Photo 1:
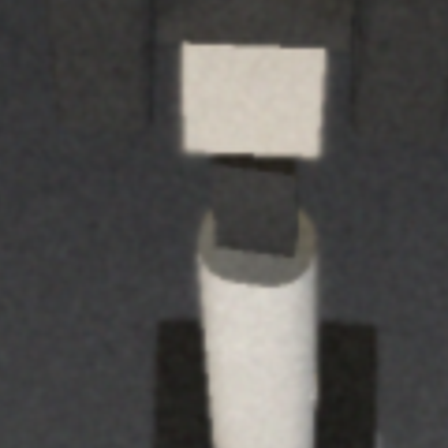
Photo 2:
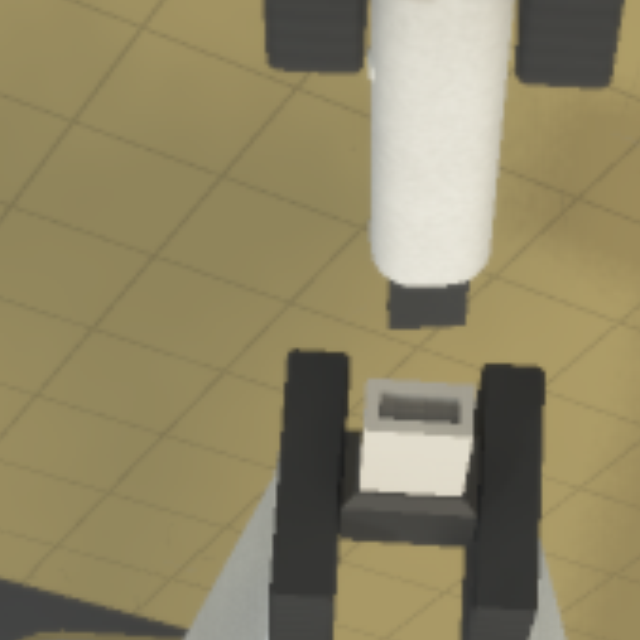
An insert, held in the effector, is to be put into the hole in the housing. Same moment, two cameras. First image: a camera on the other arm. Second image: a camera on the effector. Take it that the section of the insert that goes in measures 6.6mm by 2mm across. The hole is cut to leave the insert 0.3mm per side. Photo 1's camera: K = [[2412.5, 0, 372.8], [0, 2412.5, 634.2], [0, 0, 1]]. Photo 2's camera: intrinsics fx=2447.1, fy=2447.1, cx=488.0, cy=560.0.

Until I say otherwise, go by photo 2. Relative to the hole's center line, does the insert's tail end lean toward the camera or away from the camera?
away
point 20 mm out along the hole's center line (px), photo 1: [249, 268]

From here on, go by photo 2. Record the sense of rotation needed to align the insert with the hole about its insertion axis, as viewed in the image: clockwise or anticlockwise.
clockwise

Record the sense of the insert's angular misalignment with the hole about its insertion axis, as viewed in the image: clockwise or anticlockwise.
anticlockwise
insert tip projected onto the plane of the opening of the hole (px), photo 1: [255, 81]

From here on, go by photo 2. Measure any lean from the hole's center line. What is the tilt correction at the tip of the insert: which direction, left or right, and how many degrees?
Left, 2°

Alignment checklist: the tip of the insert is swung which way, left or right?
right
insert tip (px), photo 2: [426, 318]
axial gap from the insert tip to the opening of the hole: 10.1 mm
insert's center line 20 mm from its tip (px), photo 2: [432, 193]
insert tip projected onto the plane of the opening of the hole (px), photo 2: [420, 369]
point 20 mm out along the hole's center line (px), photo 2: [433, 305]
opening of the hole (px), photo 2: [419, 407]
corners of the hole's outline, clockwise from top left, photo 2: [380, 391], [460, 397], [459, 423], [378, 418]

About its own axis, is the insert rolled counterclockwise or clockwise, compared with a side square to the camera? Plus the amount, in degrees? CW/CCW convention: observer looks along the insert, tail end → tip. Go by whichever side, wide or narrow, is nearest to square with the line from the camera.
7 deg counterclockwise
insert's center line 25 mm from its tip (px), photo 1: [259, 313]

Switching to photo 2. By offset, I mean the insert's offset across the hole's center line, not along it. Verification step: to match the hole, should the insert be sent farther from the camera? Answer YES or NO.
NO

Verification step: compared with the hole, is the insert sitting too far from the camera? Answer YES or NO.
YES
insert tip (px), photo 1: [253, 159]
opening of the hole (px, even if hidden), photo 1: [252, 124]
